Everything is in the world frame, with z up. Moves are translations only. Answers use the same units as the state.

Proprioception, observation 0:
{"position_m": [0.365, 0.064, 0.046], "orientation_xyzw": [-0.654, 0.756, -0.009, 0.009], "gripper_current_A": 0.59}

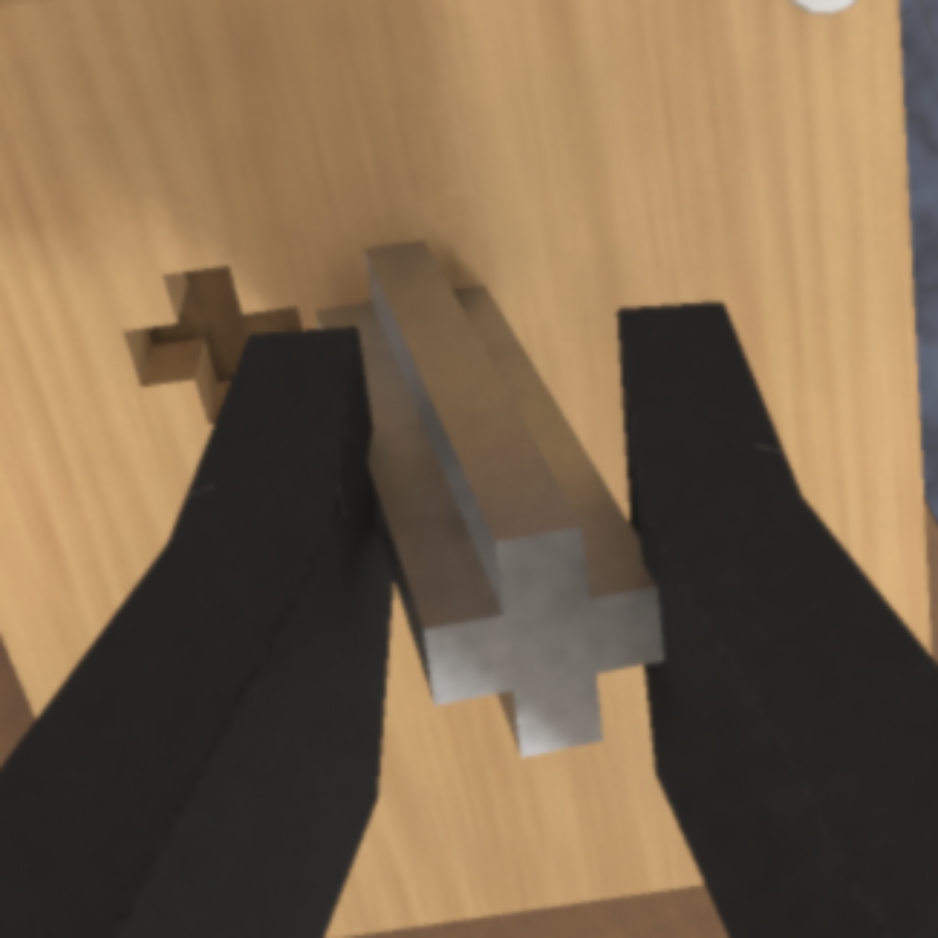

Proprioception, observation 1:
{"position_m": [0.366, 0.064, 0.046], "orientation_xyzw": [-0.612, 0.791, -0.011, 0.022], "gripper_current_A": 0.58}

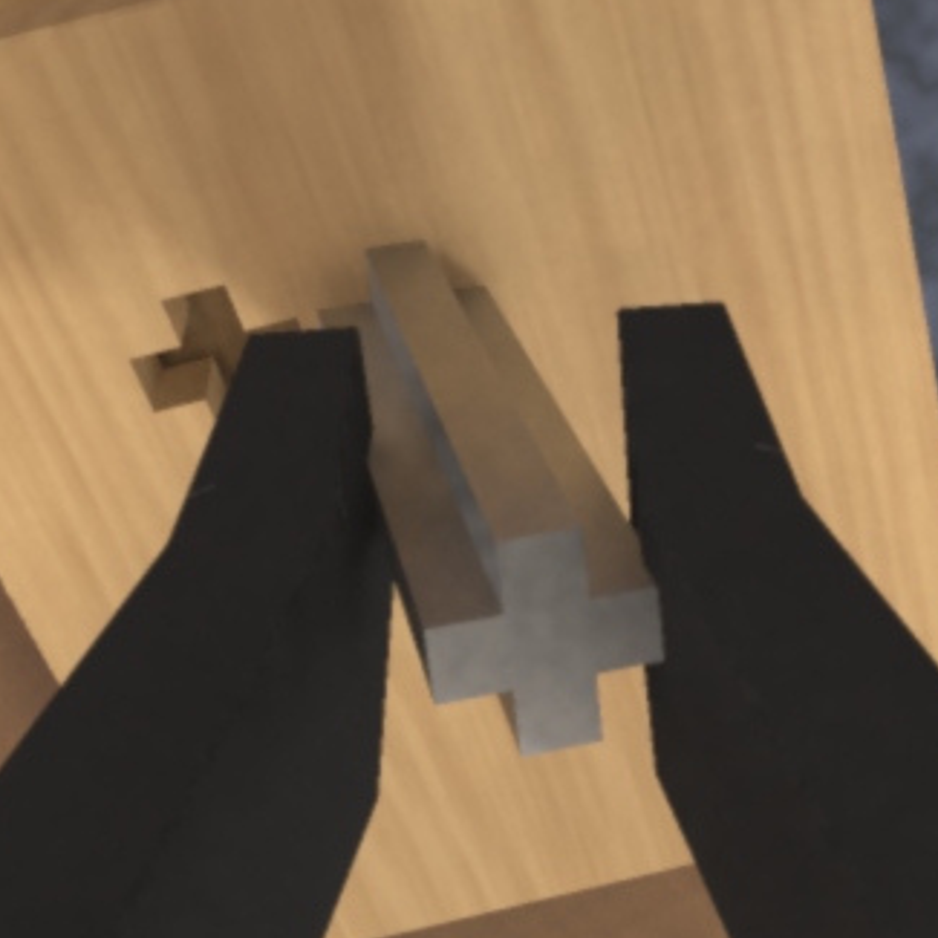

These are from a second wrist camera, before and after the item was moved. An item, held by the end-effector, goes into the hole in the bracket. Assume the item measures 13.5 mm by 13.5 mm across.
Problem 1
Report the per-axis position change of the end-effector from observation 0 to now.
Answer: [0.001, 0.000, 0.000]
